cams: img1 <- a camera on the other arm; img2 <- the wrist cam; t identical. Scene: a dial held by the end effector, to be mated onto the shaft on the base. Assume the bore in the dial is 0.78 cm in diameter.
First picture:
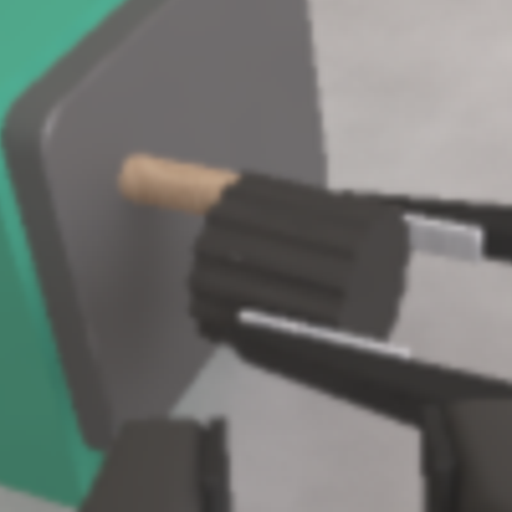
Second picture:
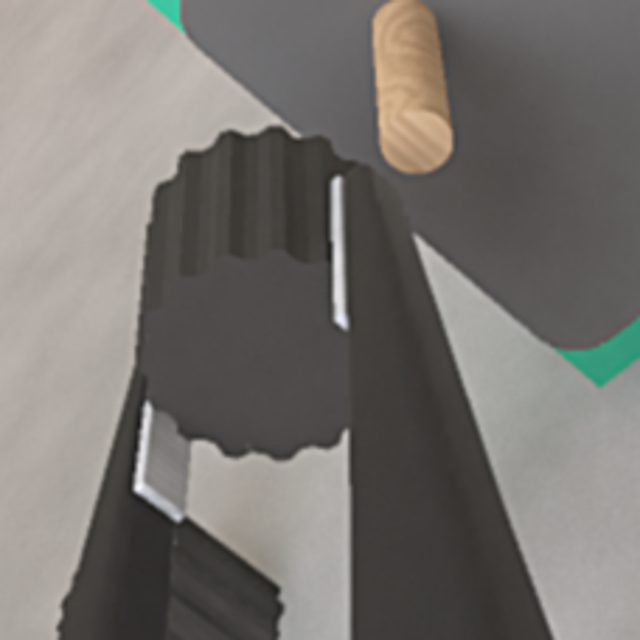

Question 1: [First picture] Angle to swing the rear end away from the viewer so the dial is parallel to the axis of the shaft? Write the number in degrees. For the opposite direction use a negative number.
-1
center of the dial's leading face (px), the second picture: [266, 227]
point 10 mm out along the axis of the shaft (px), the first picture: [344, 219]
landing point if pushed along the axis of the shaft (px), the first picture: [227, 255]
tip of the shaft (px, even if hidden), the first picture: [285, 207]
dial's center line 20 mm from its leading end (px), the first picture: [358, 289]
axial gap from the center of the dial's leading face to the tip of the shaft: 0.7 mm
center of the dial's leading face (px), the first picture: [231, 256]
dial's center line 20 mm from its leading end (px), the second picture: [266, 342]
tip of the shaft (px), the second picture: [416, 142]

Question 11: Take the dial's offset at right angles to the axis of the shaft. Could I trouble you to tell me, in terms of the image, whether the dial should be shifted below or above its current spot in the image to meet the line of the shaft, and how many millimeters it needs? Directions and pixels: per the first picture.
Above, 8.7 mm
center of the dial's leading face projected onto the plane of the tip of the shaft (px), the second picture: [266, 223]

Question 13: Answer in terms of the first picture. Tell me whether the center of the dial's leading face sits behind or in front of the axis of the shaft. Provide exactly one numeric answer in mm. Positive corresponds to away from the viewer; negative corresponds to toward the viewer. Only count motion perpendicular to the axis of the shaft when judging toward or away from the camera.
-16.5

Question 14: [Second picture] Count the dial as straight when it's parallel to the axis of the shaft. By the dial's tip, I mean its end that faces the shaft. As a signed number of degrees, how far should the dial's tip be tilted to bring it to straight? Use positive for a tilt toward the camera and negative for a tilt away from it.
-2°

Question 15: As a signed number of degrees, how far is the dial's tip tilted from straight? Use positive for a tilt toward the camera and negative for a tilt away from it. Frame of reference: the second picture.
+2°
